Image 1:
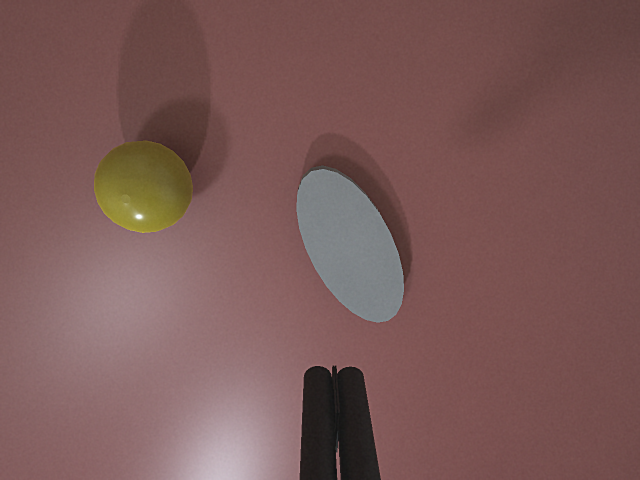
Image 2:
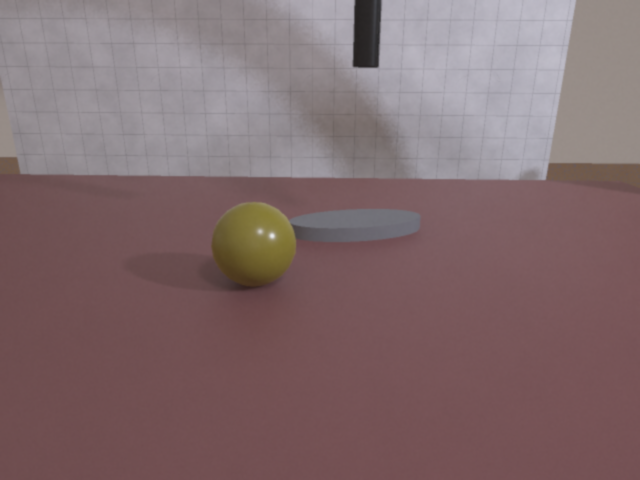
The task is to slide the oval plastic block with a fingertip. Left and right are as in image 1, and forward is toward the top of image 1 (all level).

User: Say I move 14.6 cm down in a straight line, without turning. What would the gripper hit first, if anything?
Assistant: The oval plastic block
